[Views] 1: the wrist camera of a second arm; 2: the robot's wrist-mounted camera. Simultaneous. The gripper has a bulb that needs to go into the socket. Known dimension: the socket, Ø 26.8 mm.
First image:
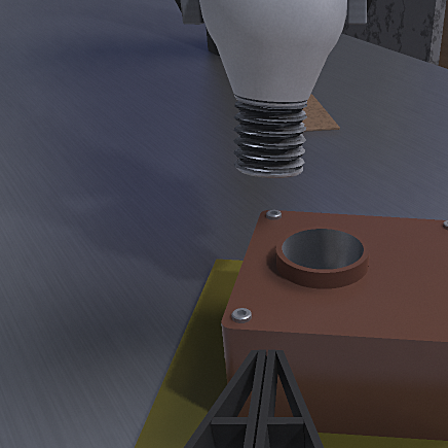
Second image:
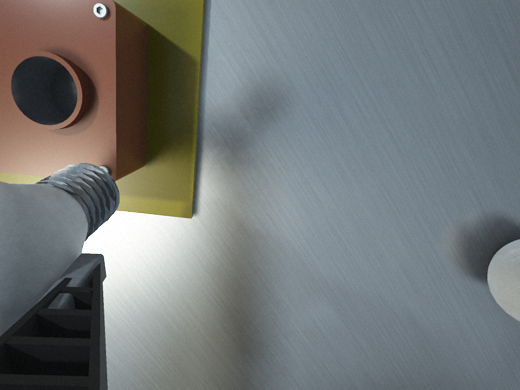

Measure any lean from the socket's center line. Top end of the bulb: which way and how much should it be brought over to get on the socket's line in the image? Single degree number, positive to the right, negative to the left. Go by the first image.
-3.3°
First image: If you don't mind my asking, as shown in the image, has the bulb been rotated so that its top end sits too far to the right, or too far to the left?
Its top end sits 3.3° too far to the right.
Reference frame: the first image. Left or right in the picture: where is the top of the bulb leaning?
Right
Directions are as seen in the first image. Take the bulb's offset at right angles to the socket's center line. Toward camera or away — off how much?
39.4 mm away from the camera.
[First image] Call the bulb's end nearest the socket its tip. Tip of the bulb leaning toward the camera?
Yes
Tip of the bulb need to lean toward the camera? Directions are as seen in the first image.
No
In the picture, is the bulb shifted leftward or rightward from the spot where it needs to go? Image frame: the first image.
It's shifted leftward.
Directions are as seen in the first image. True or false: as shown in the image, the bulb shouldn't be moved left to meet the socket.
True
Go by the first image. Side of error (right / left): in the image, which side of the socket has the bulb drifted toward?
Left
